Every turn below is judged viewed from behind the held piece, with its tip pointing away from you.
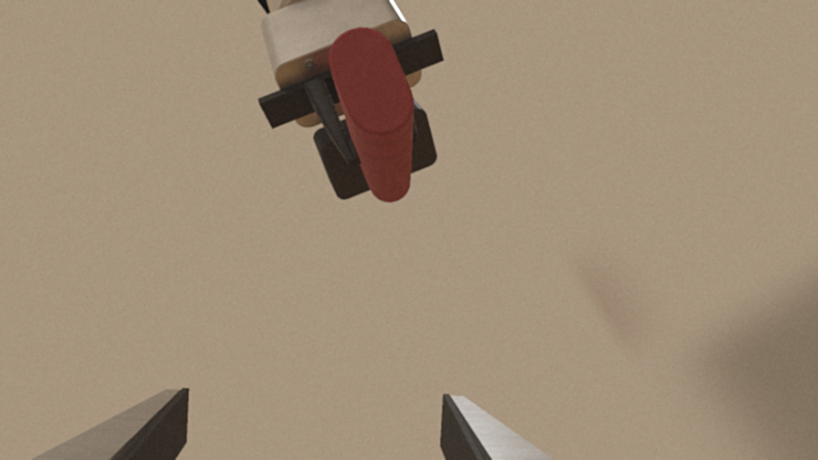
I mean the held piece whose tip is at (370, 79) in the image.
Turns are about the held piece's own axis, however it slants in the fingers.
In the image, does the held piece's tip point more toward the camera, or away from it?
toward
